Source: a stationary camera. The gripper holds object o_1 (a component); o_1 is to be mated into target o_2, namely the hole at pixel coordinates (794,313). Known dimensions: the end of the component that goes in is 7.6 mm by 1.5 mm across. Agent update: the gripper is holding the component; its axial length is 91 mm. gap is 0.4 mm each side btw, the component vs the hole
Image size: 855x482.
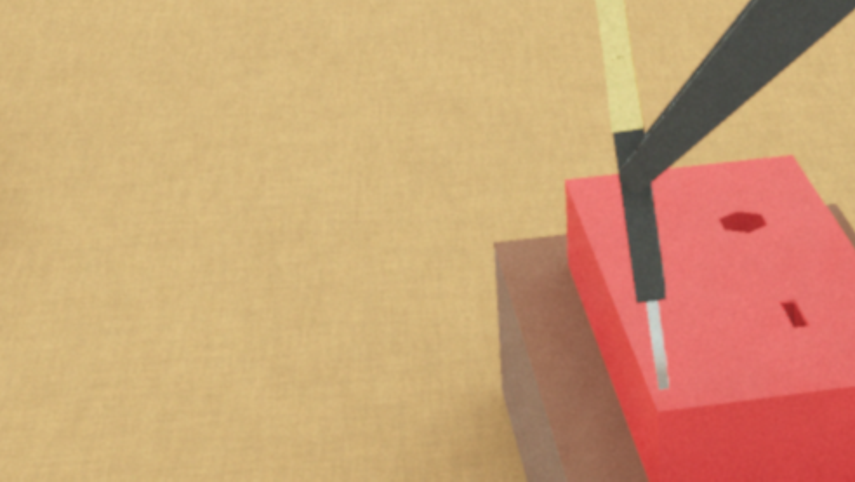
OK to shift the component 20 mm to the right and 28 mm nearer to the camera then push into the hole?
Not yet. That move goes the wrong way. Swing the component's tail end 7 degrees to the right and 20 degrees nearer to the camera, pivoting on its lower end. Twist it 11 degrees anticlockwise, as seen from its tail end. Shift the component 20 mm to the right and 28 mm further from the camera. Then guide it straight in.

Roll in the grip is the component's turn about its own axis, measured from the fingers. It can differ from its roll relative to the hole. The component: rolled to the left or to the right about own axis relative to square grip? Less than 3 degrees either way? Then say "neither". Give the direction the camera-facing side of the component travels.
neither
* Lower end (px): [664, 384]
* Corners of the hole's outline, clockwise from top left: [780, 301], [794, 300], [808, 325], [794, 327]
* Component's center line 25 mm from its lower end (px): [639, 211]
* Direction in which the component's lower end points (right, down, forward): [0.14, 0.99, 0.02]
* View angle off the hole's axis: 61 degrees
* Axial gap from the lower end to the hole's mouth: 4 mm
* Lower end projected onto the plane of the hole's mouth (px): [664, 407]
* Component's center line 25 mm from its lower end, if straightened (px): [660, 227]
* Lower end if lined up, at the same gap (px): [794, 291]
